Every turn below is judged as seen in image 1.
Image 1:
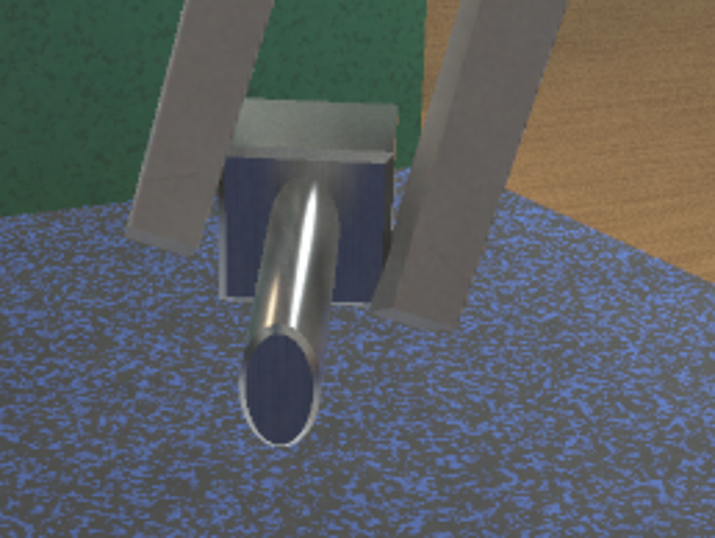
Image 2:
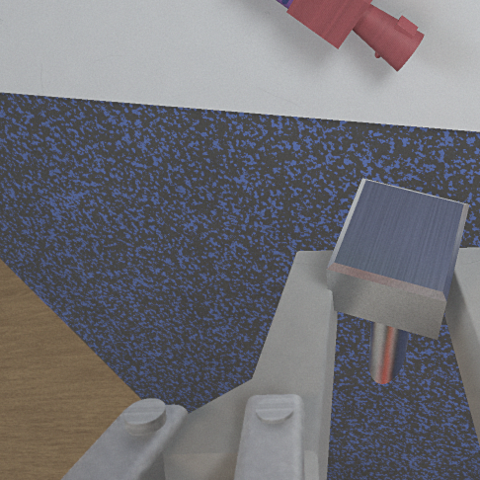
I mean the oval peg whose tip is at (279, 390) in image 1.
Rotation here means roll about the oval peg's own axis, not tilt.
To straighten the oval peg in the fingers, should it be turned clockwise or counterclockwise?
clockwise

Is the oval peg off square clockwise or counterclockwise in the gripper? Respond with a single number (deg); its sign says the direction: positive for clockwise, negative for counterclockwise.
-17.7
